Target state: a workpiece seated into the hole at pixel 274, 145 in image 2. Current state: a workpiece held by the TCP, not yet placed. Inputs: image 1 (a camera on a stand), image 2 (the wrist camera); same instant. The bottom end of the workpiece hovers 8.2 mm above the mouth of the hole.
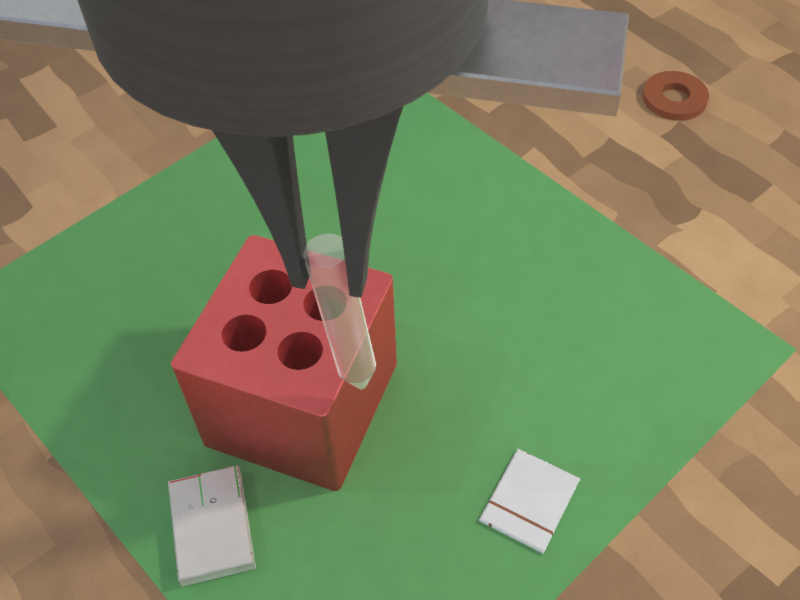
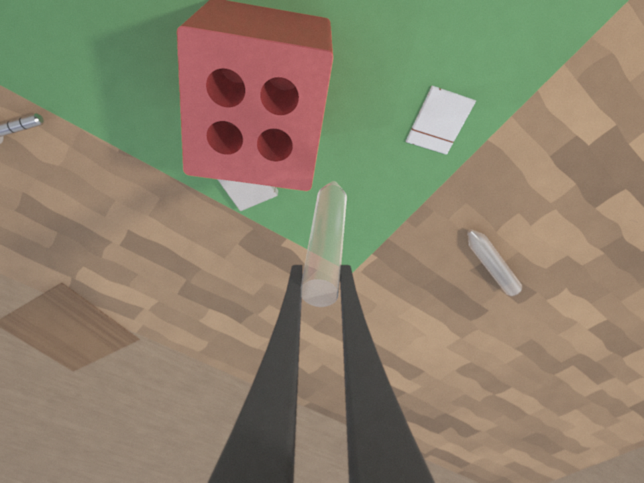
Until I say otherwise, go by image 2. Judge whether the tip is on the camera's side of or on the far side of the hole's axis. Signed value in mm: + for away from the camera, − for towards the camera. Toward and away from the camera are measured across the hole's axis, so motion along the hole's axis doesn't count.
12

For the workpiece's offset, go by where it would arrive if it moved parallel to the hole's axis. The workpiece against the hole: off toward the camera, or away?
away
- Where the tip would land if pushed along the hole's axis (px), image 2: (333, 174)

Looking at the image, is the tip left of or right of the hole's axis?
Right

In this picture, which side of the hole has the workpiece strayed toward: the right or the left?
It has strayed toward the right.
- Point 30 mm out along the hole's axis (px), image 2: (268, 181)
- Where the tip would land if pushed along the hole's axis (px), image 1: (363, 398)
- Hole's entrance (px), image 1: (300, 350)
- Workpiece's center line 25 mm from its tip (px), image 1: (349, 340)
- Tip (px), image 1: (361, 385)
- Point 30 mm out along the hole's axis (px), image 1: (289, 297)
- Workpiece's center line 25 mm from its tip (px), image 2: (329, 217)
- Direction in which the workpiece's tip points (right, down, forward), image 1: [0.11, 0.61, 0.79]
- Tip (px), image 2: (333, 184)
